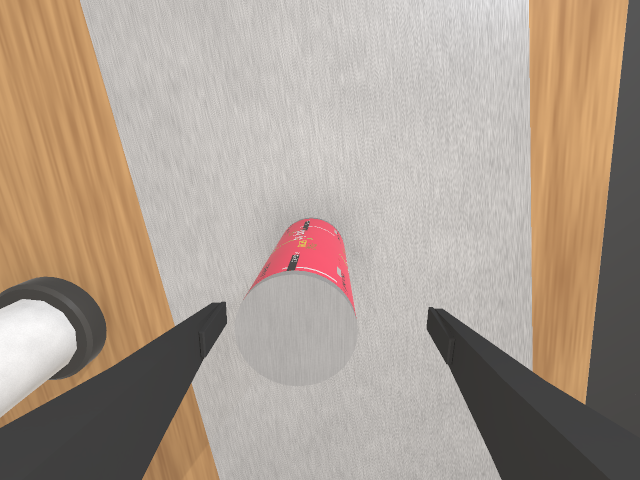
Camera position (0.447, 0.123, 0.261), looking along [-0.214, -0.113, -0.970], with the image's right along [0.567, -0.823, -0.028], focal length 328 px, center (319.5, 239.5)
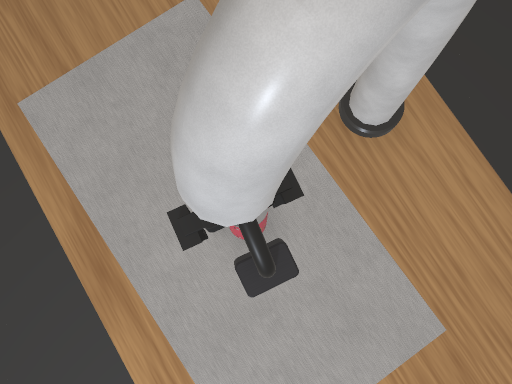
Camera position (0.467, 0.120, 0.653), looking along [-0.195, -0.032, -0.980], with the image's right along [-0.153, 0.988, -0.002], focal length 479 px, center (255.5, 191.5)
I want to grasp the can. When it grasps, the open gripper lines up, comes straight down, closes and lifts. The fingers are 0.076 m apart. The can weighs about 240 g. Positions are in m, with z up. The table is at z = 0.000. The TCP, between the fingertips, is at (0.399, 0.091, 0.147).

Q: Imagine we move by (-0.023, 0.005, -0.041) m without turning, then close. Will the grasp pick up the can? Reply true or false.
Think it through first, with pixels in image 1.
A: Open fingertips: (219, 304) and (367, 307)
Their height above the table: 0.106 m
Way in: clear.
The fingers overlap it by 0.028 m from their tips.
Width at the pads: 0.053 m
Once gripped, the pads press on it head-on.
Weight: about 240 g
Center of mass: (306, 277), 0.001 m horizontally from the middle of where it's gripped
The pads can hold that.
Answer: true
